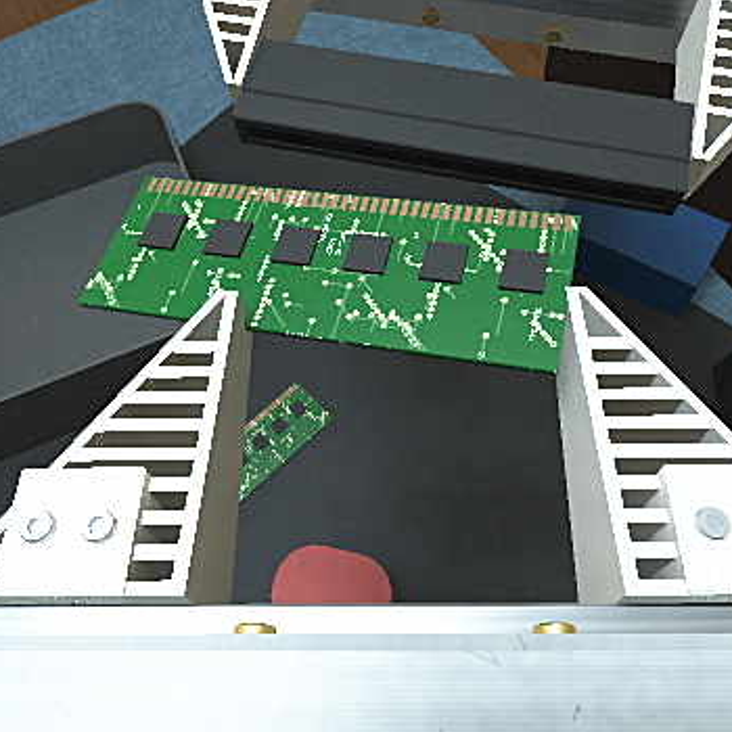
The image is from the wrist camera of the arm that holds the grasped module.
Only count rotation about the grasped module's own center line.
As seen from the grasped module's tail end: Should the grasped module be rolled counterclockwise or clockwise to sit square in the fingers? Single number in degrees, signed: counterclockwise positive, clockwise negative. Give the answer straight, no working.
-7

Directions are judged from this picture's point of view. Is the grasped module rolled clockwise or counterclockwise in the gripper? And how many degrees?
Counterclockwise, 7 degrees
